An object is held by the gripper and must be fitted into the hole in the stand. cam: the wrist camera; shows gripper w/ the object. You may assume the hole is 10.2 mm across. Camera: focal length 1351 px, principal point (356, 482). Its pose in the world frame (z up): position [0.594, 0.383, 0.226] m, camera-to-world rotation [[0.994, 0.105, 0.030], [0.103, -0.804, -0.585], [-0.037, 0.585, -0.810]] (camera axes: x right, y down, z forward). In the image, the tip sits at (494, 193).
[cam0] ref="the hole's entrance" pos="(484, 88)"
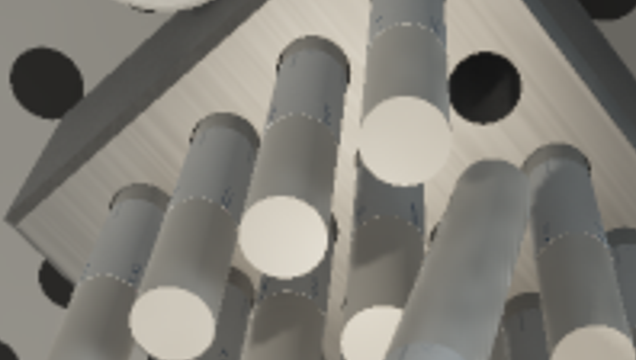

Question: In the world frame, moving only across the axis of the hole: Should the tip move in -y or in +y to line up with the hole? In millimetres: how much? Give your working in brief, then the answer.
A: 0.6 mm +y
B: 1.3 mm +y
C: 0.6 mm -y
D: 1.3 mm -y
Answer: Move right ≈ 0.2 mm, along [0.96, 0.26, 0.00]
Move away from the camera ≈ -1.3 mm, along [0.26, -0.96, 0.00]
y: 0.2 × 0.26 + -1.3 × -0.96 = 1.3 mm
Final answer: B
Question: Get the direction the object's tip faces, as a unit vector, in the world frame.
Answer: [0.18, -0.01, -0.98]
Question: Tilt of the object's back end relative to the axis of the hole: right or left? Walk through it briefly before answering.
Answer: Tip at (494, 193)
30 mm back along its center line: (455, 306)
If it were straight, that would be at (508, 316)
The difference has a component of 51.1 px left
At about 10.0 px/mm, that's 51.1 / 10.0 = 5.1 mm
Its back end leans asin(5.1 / 30) = 10° that way, so its tip points right
Final answer: Left
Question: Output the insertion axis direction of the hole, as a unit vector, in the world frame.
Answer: [0.00, 0.00, -1.00]
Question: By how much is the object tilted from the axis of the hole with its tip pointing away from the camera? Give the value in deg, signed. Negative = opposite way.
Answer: +3
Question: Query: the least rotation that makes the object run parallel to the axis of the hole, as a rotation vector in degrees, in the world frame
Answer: [0, 10, 0]
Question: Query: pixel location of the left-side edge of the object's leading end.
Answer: (459, 196)
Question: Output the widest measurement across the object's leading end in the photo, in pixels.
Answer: 71
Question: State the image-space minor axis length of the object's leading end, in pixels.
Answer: 67
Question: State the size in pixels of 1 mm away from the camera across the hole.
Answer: 7.1
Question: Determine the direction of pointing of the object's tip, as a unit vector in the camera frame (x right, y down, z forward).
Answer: [0.21, -0.55, 0.81]
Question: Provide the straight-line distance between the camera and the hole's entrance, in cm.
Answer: 19.4 cm
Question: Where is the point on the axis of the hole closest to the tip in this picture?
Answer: (495, 183)
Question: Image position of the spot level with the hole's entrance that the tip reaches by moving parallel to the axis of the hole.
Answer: (484, 98)
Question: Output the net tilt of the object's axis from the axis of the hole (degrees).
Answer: 10
